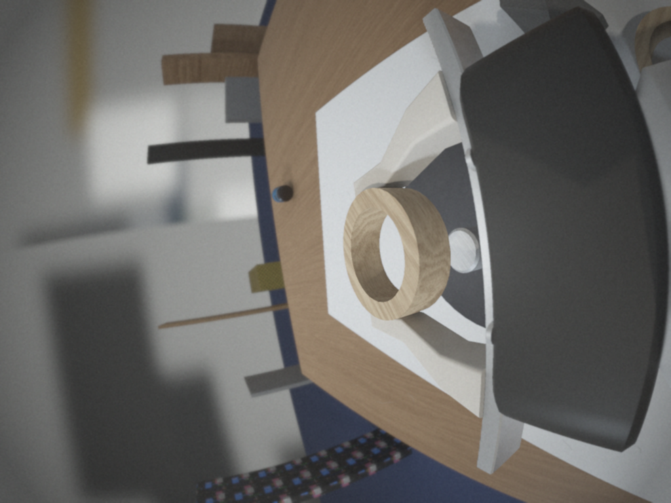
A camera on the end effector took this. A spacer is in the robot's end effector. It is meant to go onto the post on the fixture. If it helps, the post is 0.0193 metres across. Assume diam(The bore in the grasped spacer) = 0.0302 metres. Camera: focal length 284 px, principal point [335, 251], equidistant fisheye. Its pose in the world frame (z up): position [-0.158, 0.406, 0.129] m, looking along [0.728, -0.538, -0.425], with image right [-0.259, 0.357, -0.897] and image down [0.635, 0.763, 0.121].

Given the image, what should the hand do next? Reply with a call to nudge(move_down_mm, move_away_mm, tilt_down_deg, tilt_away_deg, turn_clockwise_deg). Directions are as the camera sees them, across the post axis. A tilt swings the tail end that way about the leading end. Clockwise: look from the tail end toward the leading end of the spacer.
nudge(3.7, 3.8, 0, 0, 0)
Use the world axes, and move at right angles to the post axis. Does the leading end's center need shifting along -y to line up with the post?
no
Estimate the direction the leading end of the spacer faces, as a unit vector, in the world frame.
[0.00, 0.00, -1.00]
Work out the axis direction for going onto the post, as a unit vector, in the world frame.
[0.00, 0.00, -1.00]
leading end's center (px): [404, 250]
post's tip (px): [460, 250]
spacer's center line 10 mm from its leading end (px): [380, 254]
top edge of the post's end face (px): [456, 231]
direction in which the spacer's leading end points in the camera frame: [0.90, -0.12, 0.42]
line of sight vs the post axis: 40°
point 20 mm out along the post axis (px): [427, 257]
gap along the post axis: 33 mm
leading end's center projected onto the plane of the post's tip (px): [465, 240]
